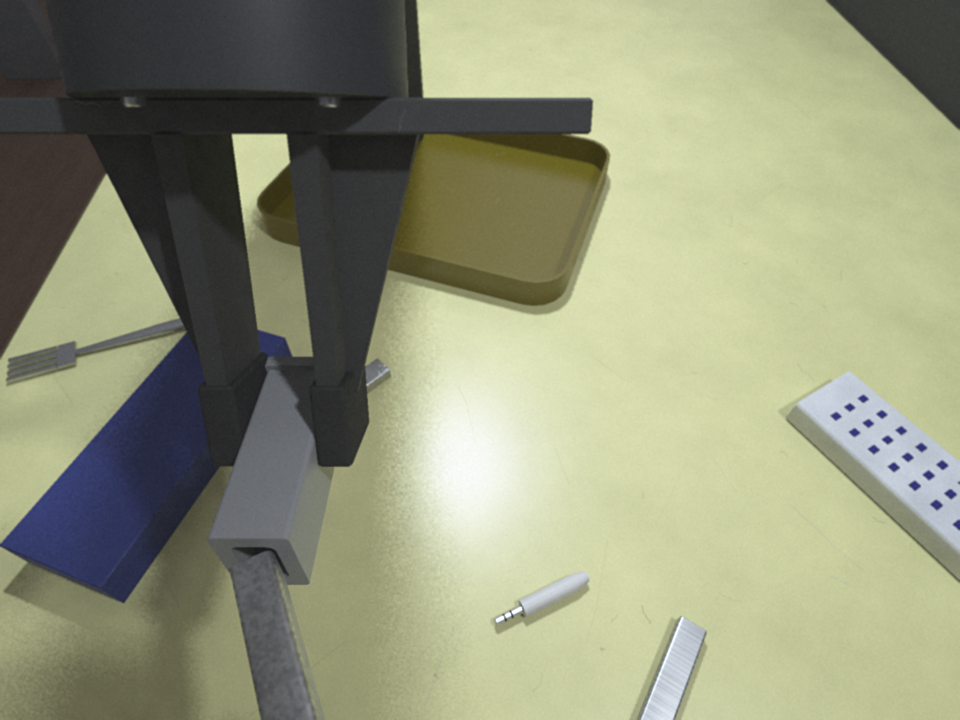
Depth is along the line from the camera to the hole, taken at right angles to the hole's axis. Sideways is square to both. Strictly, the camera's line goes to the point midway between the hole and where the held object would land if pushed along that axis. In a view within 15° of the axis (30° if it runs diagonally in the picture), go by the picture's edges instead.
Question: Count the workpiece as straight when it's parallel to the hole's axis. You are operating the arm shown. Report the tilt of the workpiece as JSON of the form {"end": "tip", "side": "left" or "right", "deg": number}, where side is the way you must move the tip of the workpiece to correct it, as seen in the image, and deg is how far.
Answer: {"end": "tip", "side": "right", "deg": 24}
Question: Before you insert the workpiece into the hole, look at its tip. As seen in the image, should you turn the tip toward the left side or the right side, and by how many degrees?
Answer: The right side, 24 degrees
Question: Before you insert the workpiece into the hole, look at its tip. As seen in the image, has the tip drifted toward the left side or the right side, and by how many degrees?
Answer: The left side, 24 degrees
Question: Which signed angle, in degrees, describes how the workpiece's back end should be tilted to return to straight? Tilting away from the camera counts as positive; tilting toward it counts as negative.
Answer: +14°
